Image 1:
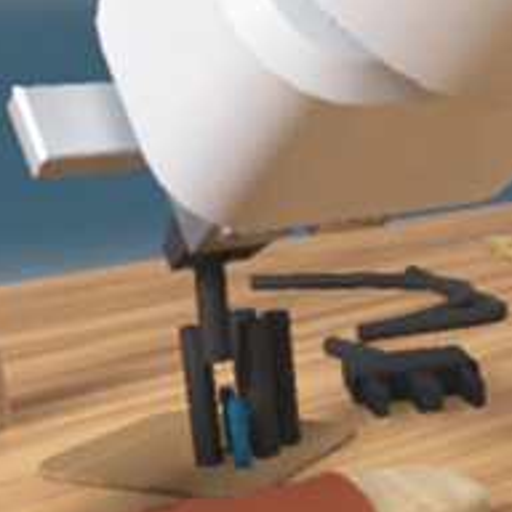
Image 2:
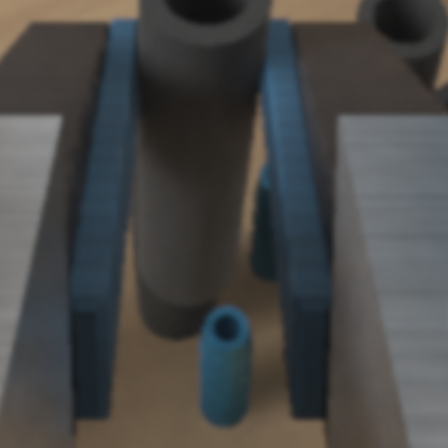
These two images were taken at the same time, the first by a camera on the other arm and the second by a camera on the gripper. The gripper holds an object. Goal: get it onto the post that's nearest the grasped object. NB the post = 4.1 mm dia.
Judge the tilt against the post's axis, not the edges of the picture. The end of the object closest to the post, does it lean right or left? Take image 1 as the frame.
It leans left.

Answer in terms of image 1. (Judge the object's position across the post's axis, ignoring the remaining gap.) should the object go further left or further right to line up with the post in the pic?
further right

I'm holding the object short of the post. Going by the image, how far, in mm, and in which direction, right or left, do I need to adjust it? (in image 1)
3.0 mm, right
